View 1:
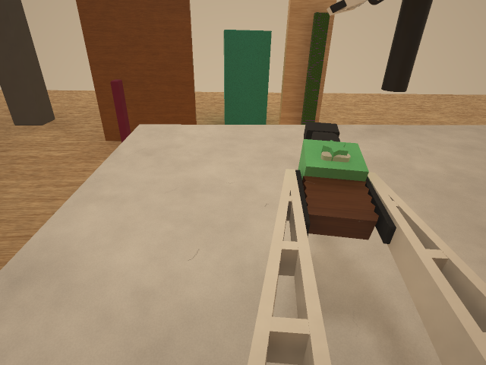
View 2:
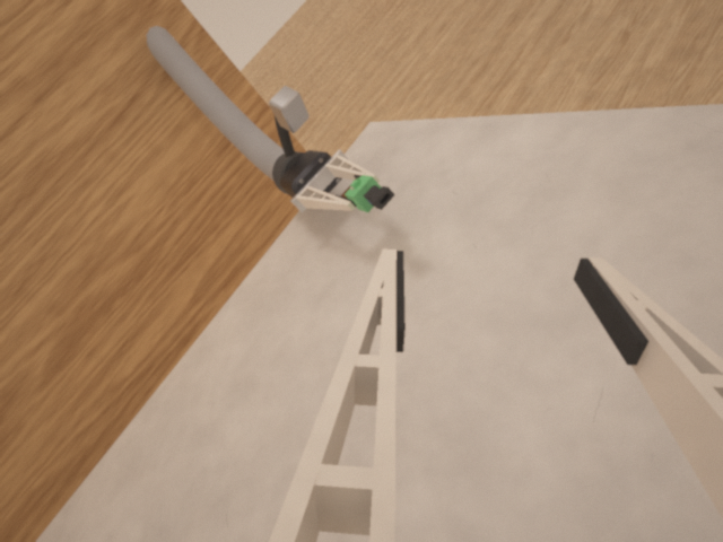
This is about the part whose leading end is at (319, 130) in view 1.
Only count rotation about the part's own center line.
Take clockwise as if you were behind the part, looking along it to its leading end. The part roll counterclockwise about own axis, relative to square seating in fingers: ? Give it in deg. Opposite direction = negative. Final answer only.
-1

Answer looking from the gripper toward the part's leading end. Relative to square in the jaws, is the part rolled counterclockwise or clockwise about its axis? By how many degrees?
Clockwise, 1°

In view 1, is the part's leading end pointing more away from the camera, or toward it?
Away
